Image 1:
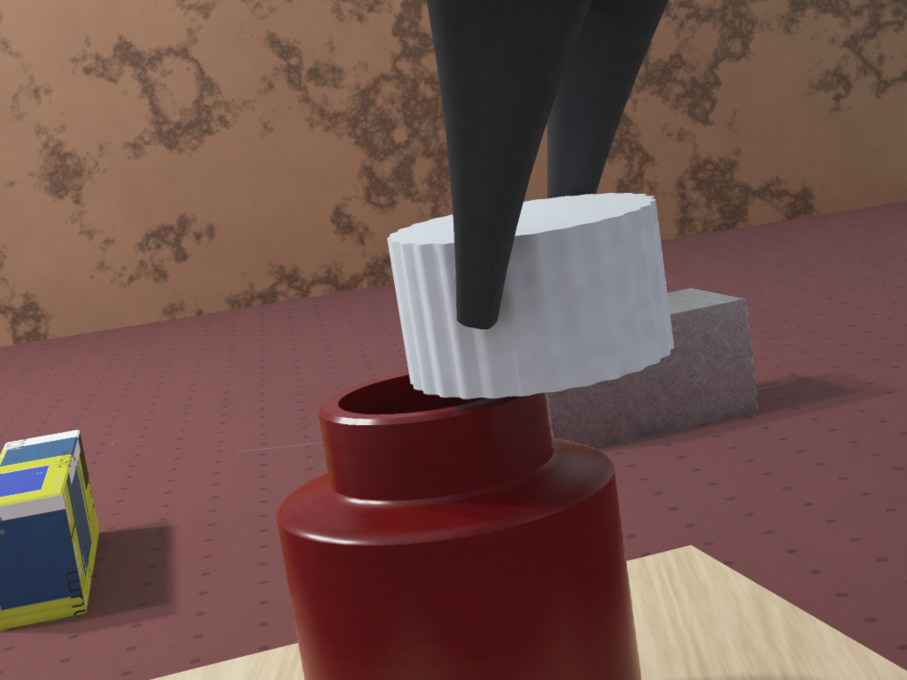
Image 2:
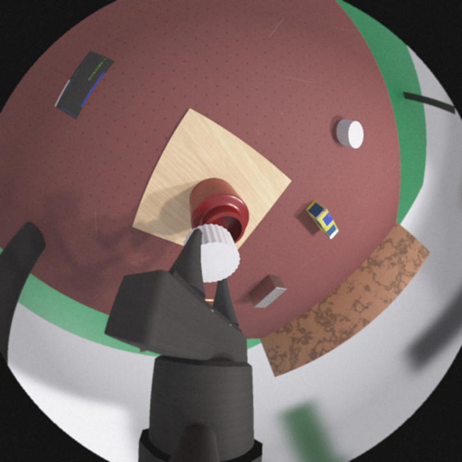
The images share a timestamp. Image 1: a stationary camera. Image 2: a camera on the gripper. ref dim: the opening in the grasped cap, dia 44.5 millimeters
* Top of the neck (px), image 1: x=430, y=389
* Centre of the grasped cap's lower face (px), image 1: x=541, y=362
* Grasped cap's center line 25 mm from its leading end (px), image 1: x=522, y=229
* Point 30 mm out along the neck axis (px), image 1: x=406, y=231
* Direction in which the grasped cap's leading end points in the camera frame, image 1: [0.15, 0.97, 0.20]
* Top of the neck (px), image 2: x=225, y=231
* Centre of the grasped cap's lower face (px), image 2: x=208, y=245
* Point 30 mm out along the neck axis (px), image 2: x=233, y=252
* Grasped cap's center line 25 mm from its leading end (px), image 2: x=212, y=262
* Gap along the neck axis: 2.7 mm
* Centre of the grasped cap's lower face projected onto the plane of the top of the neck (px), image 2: x=207, y=243
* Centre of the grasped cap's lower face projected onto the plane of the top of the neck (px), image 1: x=543, y=376
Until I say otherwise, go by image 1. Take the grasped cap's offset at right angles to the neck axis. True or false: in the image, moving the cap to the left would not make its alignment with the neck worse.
True
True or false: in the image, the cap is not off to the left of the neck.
True
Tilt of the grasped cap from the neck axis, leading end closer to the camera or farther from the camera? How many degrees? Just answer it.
Farther, 1.1°
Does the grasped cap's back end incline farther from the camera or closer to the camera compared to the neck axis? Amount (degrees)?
Closer, 1.1°
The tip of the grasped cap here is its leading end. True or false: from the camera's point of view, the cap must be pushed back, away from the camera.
True
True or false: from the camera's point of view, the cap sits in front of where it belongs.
True
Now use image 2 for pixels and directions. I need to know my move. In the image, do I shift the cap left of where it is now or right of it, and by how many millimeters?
Right of it, 19.8 mm
